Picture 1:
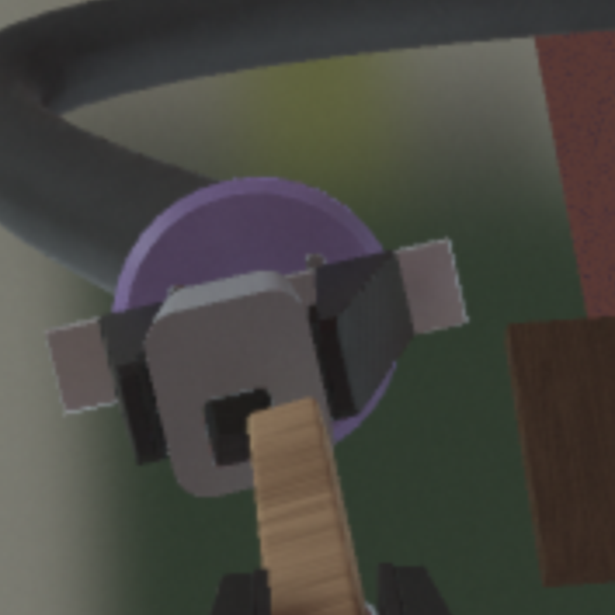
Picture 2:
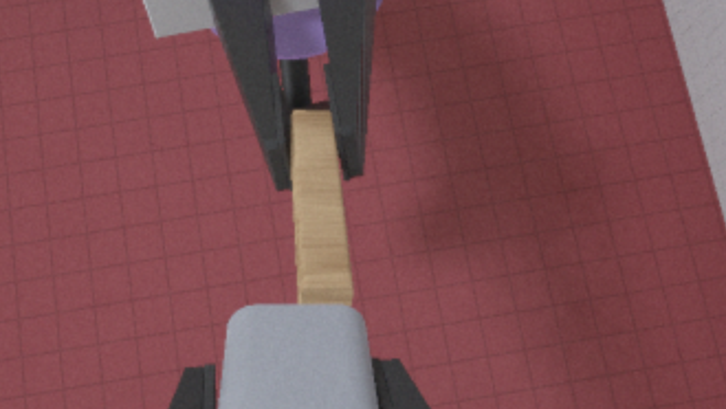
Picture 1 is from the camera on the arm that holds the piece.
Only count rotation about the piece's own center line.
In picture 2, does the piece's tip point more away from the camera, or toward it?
Toward

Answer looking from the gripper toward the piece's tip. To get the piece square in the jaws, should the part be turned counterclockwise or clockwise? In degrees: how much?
Clockwise, 15°

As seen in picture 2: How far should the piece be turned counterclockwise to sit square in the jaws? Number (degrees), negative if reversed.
15
